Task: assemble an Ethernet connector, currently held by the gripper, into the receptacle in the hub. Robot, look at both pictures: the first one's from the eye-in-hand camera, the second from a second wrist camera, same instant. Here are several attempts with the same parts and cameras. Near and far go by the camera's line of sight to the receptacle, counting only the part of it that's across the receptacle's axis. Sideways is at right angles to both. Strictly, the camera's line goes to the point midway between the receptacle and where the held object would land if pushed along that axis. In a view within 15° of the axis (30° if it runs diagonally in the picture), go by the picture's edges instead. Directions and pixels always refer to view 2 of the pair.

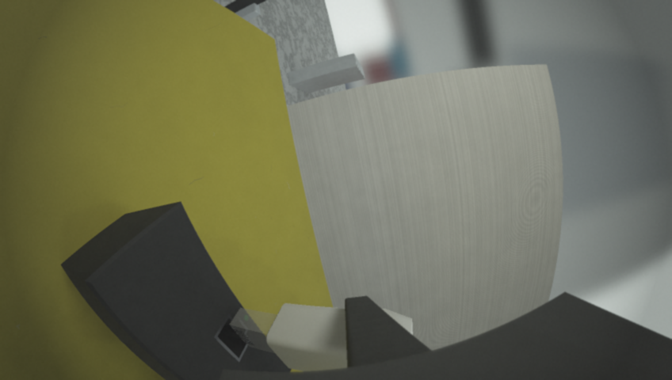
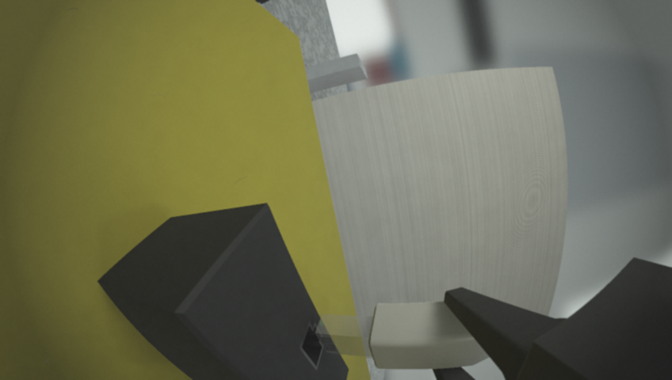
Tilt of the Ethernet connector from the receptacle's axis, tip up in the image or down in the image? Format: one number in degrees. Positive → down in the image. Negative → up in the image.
-3.2
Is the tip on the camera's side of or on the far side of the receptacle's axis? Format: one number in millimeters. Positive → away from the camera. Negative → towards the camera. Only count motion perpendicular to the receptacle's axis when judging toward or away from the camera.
1
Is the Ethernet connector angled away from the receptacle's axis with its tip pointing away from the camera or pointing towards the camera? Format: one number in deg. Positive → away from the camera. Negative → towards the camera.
0.7
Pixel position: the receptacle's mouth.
x=312, y=347

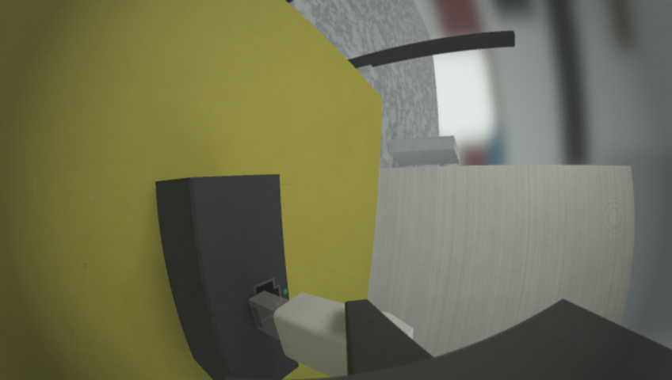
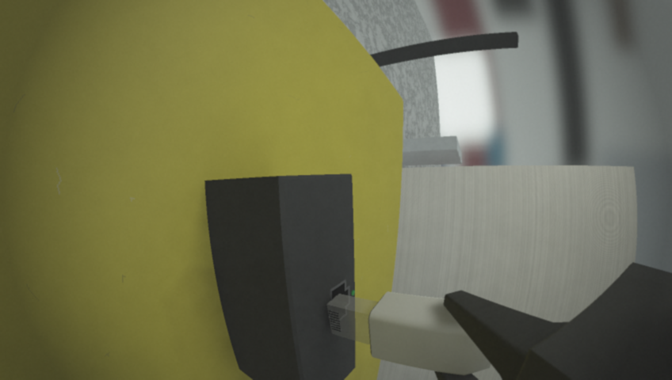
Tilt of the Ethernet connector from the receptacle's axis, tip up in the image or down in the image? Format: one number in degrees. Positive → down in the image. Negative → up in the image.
1.9
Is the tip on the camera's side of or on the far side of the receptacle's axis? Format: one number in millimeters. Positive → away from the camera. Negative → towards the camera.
-2
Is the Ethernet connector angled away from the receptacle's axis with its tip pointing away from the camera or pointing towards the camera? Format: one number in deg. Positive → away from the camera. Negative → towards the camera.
1.3
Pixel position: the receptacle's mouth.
x=338, y=303

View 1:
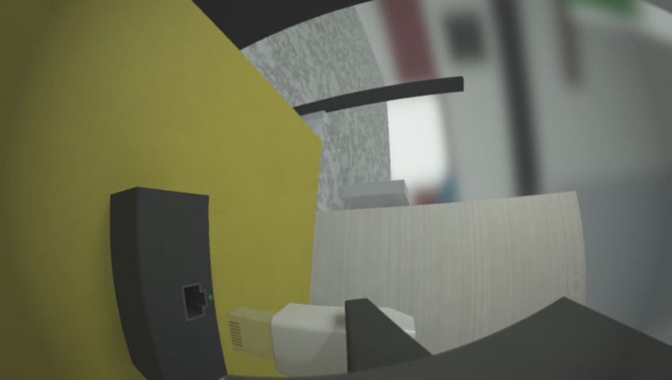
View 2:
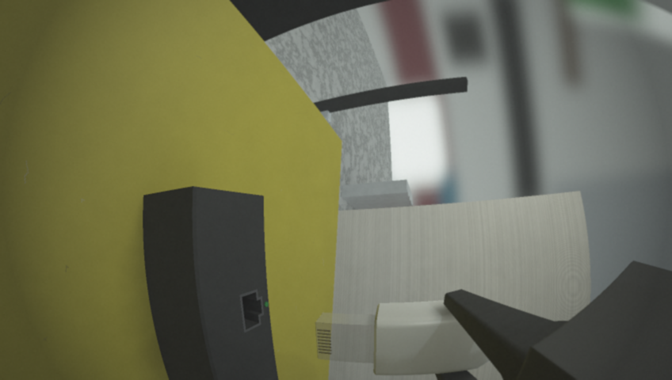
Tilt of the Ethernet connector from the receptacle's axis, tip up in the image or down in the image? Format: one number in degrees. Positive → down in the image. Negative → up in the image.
4.3
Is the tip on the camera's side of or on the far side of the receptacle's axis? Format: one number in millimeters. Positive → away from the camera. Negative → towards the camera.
-5
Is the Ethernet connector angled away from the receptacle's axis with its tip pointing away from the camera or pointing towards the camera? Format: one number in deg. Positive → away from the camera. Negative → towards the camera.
-8.5
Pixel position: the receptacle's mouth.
x=250, y=310
